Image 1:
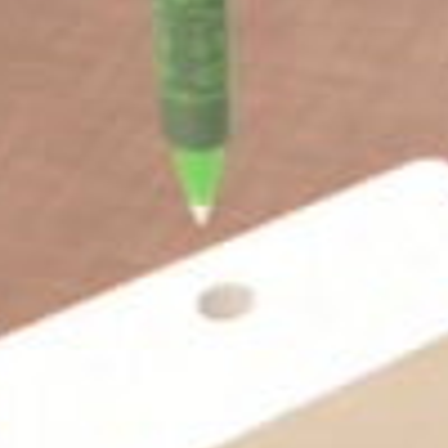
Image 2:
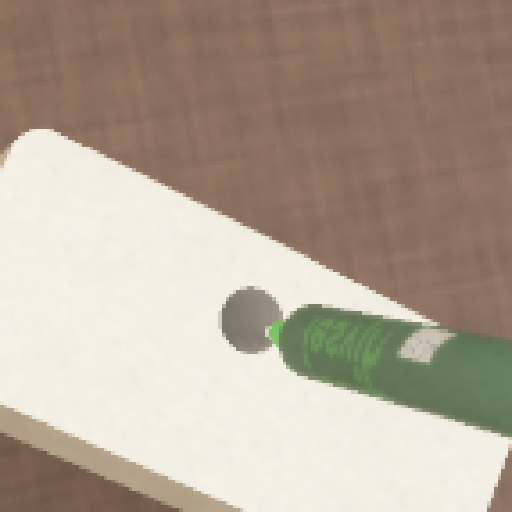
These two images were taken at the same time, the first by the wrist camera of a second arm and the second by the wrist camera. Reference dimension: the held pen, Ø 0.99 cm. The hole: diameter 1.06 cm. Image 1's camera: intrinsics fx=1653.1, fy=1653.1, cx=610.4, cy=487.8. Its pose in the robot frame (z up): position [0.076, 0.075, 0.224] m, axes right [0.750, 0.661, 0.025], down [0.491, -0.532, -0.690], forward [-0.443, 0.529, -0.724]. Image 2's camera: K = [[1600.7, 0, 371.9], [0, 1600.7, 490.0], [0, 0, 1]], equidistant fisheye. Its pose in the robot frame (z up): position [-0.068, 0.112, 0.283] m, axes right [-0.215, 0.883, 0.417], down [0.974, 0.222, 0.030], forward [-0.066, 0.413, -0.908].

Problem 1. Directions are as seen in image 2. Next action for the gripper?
Tilt the held pen's back end 8.0° toward the top of the picture, pivoting on its leading end. Shift the held pen 2 mm toward the top of the picture and 6 mm to the far side. Then guide it straight in.
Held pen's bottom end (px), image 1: (201, 221)
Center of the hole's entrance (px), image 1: (226, 301)
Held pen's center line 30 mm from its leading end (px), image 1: (192, 57)
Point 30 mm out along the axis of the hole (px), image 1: (197, 147)
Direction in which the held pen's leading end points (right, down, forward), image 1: [-0.15, 0.63, 0.76]
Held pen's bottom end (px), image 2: (267, 330)
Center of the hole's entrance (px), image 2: (251, 320)
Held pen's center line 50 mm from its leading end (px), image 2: (419, 366)
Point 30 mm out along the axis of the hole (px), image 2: (326, 306)
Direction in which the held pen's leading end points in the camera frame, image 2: [-0.41, -0.17, 0.90]
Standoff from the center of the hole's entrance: 21 mm
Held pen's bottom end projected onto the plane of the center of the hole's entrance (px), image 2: (219, 339)
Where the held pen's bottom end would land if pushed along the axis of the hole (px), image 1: (221, 325)
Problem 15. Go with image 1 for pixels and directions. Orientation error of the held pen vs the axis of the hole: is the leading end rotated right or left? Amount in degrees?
Left, 5.7°
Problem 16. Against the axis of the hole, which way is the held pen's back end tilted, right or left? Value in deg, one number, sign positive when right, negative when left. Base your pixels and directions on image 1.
+5.7
